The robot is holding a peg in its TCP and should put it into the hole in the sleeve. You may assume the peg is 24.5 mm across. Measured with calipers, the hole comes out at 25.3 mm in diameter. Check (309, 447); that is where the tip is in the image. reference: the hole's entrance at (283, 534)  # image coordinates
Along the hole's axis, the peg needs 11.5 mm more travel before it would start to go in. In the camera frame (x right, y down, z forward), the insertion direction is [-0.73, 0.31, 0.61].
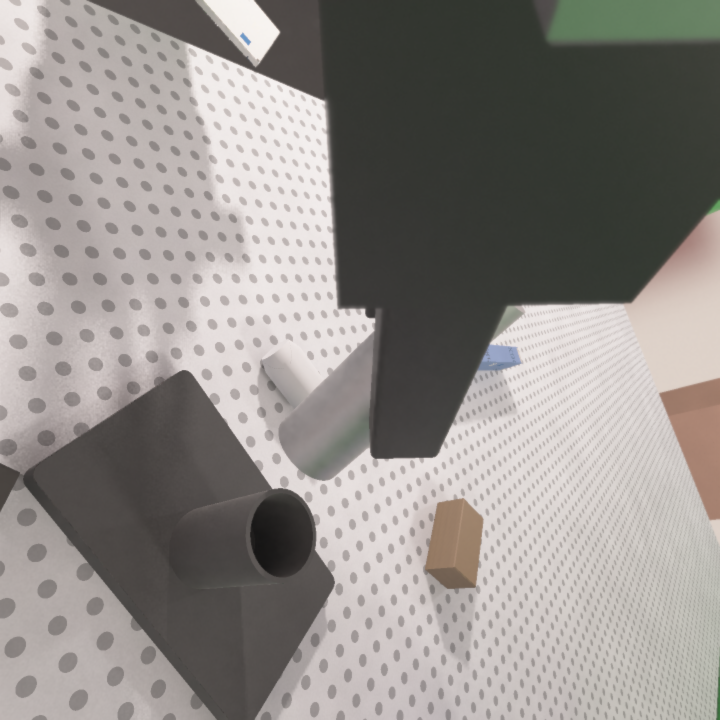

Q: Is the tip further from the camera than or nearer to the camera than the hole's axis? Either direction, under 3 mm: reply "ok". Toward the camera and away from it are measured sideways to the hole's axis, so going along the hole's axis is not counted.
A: further

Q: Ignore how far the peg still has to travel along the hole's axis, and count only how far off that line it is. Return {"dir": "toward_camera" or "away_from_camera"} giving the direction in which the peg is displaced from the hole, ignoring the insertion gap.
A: {"dir": "away_from_camera"}

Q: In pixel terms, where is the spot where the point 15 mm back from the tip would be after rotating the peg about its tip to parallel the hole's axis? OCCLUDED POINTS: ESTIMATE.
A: (342, 437)

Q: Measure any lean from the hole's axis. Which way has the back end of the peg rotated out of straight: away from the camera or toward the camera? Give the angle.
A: Away from the camera, 7°

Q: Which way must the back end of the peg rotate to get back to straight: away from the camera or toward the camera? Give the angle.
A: Toward the camera, 7°

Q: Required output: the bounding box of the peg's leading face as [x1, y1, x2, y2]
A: [278, 417, 338, 480]

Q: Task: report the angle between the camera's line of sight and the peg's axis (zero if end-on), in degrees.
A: 57 degrees

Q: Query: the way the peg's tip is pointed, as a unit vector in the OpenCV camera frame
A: [-0.66, 0.64, 0.39]

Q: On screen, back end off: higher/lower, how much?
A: Higher, 22°

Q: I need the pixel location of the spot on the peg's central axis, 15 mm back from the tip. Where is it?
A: (339, 420)

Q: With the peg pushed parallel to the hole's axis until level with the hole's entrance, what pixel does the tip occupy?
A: (286, 455)
